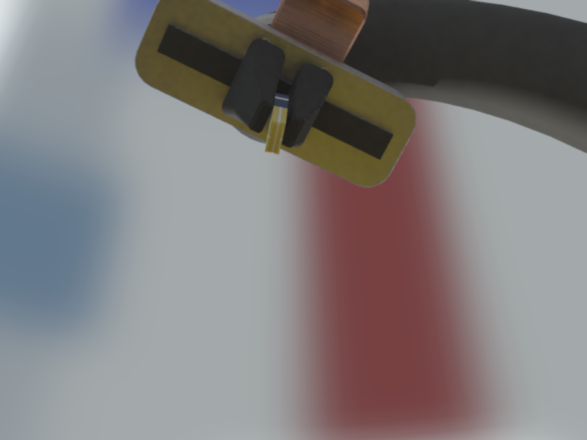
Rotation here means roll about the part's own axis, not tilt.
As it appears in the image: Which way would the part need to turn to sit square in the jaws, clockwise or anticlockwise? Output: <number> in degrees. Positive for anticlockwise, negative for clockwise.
-14
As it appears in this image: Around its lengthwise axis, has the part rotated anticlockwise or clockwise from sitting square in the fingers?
Anticlockwise
